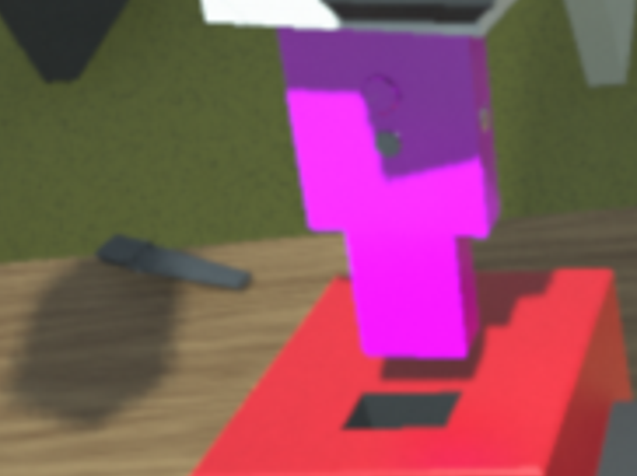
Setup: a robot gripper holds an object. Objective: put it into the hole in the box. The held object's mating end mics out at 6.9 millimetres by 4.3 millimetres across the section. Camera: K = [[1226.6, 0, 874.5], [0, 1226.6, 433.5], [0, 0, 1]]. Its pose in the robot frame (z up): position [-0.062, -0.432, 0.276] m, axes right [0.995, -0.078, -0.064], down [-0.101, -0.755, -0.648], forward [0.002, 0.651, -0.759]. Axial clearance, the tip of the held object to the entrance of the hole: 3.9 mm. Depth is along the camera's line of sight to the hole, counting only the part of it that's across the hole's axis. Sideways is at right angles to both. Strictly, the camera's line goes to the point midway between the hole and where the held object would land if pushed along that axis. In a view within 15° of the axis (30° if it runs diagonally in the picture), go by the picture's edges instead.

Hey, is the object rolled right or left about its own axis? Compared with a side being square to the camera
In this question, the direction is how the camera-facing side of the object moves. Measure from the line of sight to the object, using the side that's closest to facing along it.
left
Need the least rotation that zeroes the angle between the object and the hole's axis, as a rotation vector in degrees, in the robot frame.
[4, -5, 1]
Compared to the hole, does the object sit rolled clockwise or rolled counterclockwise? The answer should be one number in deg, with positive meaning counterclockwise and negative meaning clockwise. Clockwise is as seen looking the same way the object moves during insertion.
3
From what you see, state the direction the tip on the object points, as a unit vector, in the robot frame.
[-0.16, -0.31, -0.94]
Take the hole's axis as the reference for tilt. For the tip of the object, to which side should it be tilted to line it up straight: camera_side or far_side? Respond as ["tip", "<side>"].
["tip", "far_side"]
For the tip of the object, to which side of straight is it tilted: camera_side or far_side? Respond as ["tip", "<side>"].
["tip", "camera_side"]
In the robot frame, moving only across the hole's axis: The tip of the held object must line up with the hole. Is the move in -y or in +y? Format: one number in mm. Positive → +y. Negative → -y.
-3
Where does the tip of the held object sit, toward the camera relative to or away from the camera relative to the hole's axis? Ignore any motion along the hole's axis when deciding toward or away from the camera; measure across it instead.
away
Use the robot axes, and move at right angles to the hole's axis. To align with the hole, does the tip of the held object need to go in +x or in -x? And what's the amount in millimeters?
-x, 2 mm
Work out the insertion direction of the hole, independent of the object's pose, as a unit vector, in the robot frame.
[-0.07, -0.25, -0.97]
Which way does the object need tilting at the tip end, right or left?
Right
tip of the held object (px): [423, 342]
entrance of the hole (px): [402, 410]
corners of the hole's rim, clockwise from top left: [361, 392], [464, 390], [446, 428], [339, 430]
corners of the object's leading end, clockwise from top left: [381, 327], [479, 331], [466, 358], [364, 355]
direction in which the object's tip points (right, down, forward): [-0.07, 0.86, 0.51]
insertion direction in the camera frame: [0.01, 0.82, 0.57]
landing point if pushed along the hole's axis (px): [435, 388]
